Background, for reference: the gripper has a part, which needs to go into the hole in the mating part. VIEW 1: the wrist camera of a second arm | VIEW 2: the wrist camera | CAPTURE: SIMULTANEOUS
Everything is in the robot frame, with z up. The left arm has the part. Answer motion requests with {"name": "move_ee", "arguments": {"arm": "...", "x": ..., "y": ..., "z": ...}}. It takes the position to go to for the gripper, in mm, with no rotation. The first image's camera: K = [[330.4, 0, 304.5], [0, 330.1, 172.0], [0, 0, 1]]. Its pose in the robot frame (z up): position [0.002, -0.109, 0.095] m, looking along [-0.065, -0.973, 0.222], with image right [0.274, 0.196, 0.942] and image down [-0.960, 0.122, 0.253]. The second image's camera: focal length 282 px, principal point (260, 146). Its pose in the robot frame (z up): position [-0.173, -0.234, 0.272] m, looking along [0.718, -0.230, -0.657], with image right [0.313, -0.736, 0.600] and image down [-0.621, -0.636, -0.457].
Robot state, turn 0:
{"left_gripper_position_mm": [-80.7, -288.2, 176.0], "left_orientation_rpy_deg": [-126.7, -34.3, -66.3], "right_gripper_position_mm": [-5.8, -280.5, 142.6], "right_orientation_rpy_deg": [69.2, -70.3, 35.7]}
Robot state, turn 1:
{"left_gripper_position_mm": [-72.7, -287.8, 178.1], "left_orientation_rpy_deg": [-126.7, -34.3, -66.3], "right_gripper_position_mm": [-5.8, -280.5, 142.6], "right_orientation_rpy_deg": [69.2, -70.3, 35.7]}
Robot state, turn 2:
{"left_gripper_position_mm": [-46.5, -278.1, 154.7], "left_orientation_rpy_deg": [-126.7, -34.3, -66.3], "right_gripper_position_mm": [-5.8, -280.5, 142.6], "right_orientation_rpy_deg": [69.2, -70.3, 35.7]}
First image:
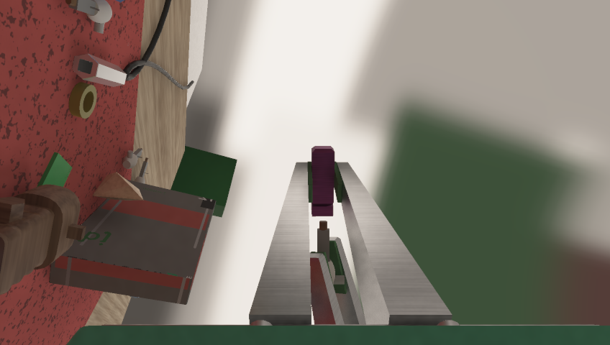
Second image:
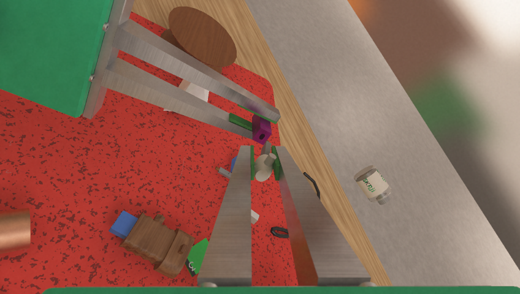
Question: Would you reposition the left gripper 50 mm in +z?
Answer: {"name": "move_ee", "arguments": {"arm": "left", "x": -46.5, "y": -278.1, "z": 204.7}}
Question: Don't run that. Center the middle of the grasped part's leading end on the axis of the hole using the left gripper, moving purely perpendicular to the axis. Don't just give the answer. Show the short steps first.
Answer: Now at [-46.5, -278.1, 154.7]
Move by [-1.0, 2.8, -1.3]
x: -46.5 - 1.0 = -47.5
y: -278.1 + 2.8 = -275.3
z: 154.7 - 1.3 = 153.4
Final answer: {"name": "move_ee", "arguments": {"arm": "left", "x": -47.5, "y": -275.3, "z": 153.4}}
